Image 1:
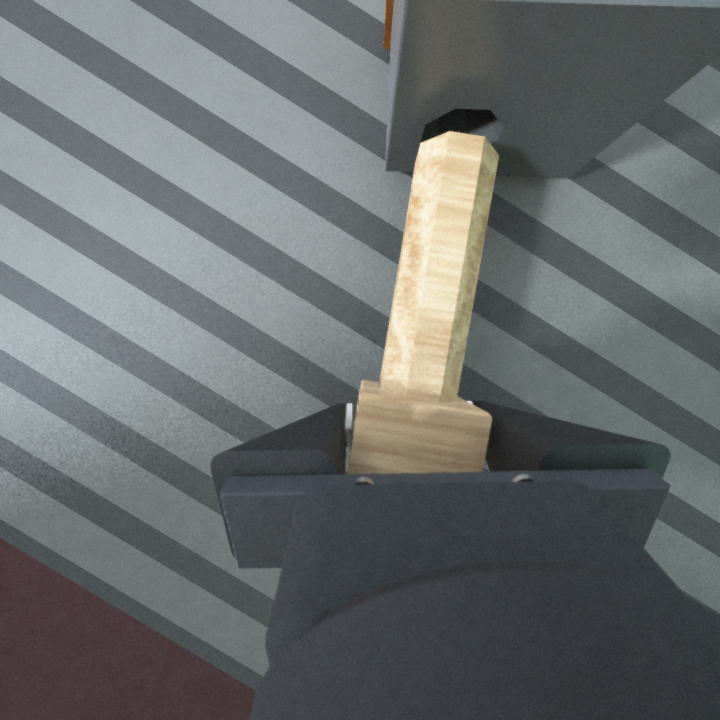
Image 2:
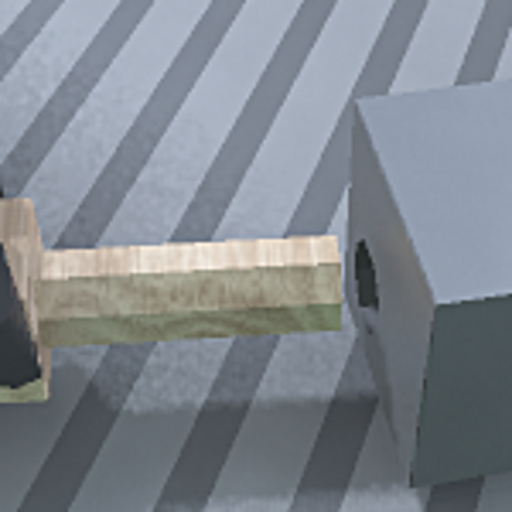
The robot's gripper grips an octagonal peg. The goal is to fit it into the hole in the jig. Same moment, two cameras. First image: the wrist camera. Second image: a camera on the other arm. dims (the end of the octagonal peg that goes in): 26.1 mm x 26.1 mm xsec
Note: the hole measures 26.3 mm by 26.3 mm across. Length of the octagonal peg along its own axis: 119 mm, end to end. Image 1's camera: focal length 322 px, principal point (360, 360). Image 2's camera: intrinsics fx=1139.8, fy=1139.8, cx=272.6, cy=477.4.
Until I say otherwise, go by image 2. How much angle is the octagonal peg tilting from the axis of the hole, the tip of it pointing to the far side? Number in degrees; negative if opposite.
-4
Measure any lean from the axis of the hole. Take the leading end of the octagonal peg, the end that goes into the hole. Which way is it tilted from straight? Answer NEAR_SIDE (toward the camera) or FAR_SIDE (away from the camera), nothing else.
NEAR_SIDE
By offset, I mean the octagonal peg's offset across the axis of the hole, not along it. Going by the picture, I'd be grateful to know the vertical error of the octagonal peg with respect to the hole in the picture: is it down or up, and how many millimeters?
Up, 2.3 mm
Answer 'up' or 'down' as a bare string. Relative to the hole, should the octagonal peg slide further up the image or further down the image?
down
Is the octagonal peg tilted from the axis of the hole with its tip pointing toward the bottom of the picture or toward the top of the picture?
Down
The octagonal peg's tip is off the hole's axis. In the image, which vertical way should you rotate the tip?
Up
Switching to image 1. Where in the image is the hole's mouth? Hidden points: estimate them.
(460, 136)
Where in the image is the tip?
(455, 158)
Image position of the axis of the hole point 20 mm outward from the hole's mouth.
(456, 195)
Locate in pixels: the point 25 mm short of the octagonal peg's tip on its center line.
(442, 231)
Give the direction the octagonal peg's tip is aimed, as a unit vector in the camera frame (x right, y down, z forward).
[0.16, -0.99, -0.04]
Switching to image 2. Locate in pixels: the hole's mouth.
(366, 287)
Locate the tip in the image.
(336, 283)
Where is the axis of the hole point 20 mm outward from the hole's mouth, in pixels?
(297, 297)
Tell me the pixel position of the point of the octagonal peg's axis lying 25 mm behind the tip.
(247, 288)
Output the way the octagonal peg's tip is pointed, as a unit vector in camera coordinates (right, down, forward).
[1.00, -0.06, 0.05]
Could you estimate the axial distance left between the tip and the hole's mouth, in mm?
8.5
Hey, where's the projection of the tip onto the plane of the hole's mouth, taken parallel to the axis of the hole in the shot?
(365, 279)
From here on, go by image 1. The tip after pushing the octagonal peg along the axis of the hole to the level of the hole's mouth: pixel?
(456, 133)
